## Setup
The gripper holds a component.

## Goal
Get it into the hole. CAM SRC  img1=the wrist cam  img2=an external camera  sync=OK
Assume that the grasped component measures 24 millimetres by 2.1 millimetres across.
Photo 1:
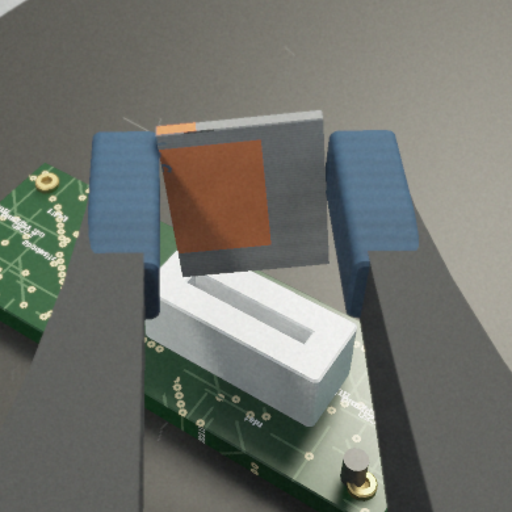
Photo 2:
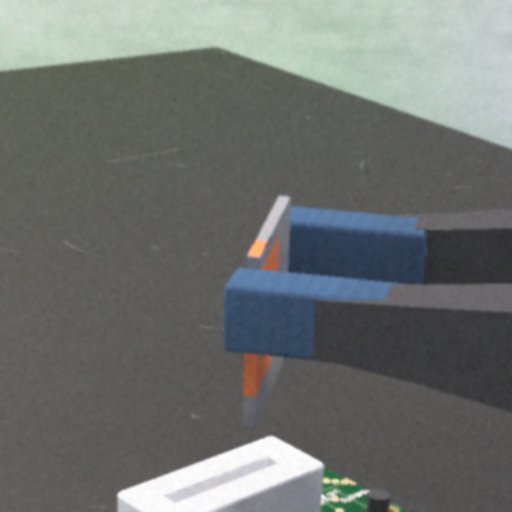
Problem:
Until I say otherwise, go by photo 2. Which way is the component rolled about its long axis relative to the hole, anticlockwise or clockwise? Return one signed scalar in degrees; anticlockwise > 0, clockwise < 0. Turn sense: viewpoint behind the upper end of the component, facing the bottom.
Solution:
36
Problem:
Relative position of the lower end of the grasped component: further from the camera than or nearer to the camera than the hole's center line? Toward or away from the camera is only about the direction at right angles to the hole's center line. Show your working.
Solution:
Photo 2: bottom at (264,391), hole at (224,478)
Photo 1: bottom at (255,266), hole at (248,305)
Let g be the gap along the axis, d the offset away from photo 2's camera, and s the offset to the right in photo 2
s ≈ 6.4 mm
In photo 2 it looks 15.4 mm out along the axis: 0.88 g + 0.48 d - 0.01 s = 15.4
In photo 1 it looks 0.8 mm across the axis (right is positive): 0.95 d + 0.3 s = 0.8
Solving: g = 18.2 mm, d = -1.2 mm
=> nearer
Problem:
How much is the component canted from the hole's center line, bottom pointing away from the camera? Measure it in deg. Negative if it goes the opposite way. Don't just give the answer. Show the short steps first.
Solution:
If it were straight, the component would be seen about 65° from end-on
It's seen about 59° from end-on
Its upper end leans 65 - 59 = 6° nearer to the camera, so its bottom points further from the camera
=> 6
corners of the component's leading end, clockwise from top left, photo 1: (182,268), (327,254), (329,264), (182,278)
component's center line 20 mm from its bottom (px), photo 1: (245,181)
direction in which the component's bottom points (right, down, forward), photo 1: [0.12, 0.72, 0.68]
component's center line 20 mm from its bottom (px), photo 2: (267,289)
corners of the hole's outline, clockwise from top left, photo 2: (164,495), (269,455), (280,461), (175,502)
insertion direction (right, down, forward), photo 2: [-0.06, 0.91, 0.42]
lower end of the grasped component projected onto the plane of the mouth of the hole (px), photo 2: (259,482)
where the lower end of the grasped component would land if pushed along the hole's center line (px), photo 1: (251,334)
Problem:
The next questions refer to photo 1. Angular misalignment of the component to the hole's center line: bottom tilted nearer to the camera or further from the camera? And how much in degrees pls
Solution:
further, 1°
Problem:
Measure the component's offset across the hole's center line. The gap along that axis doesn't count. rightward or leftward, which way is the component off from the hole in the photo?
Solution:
rightward
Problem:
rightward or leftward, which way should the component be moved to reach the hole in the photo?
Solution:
leftward
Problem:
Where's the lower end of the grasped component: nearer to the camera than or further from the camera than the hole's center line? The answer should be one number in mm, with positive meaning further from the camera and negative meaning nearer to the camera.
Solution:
-6.4
